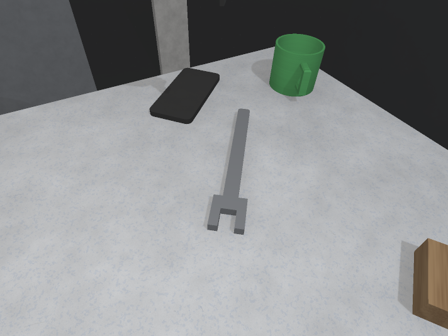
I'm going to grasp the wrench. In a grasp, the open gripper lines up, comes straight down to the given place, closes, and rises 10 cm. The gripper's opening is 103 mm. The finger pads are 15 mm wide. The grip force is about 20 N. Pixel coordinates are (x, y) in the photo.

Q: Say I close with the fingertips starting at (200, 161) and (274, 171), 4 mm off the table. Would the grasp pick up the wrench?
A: Yes
